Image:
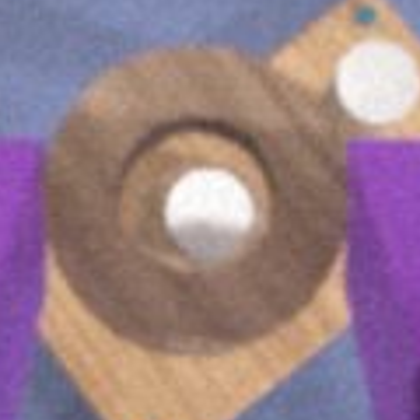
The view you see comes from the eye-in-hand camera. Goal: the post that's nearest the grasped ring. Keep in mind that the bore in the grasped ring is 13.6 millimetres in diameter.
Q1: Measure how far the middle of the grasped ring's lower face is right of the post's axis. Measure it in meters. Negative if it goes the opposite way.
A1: -0.0021
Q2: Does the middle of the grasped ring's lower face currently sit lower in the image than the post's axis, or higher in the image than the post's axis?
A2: Lower
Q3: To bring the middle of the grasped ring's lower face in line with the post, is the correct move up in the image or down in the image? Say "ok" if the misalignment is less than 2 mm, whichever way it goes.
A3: Up
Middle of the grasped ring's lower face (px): x=195, y=206
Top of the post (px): x=209, y=212
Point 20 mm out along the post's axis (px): x=210, y=204
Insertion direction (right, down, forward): [0.00, 0.21, 0.98]
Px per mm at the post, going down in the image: 6.6
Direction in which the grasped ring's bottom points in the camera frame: [0.00, 0.33, 0.95]
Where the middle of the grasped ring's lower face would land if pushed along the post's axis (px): x=195, y=243
